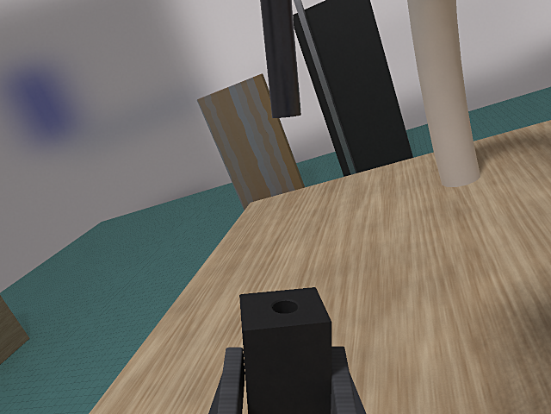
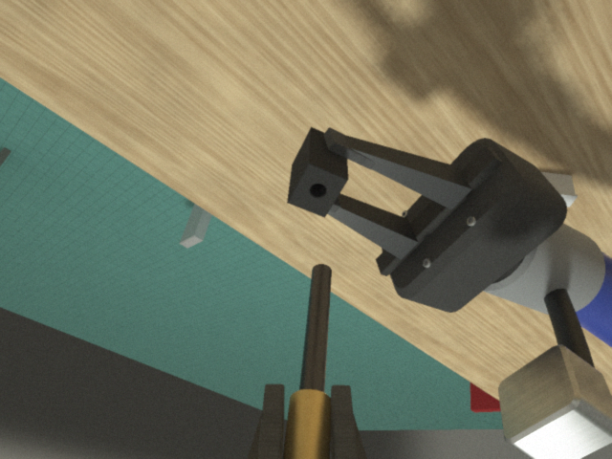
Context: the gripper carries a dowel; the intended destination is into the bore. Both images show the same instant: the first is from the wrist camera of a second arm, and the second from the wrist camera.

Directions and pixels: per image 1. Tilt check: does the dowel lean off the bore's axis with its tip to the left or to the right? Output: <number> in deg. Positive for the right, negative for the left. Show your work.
Tip at (286, 116)
20 mm back along its center line: (278, 27)
If it were straight, that would be at (283, 26)
The difference has a component of 5.5 px to the left
At about 4.39 px/mm, that's 5.5 / 4.39 = 1.3 mm
Its rear end leans asin(1.3 / 20) = 4° that way, so its tip points to the right
Final answer: 4

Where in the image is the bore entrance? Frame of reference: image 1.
(285, 306)

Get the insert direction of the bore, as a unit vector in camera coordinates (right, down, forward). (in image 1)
[0.04, 0.96, 0.28]

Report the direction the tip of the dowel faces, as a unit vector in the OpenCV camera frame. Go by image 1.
[0.10, 0.96, 0.27]

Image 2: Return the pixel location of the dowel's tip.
(321, 270)

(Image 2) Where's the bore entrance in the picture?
(318, 190)

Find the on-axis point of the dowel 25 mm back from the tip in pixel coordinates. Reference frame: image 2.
(317, 328)

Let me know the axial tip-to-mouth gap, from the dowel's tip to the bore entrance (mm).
52.1

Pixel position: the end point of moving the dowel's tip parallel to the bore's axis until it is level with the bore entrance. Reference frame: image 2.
(323, 189)

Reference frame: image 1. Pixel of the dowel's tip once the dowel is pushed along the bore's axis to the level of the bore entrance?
(292, 308)
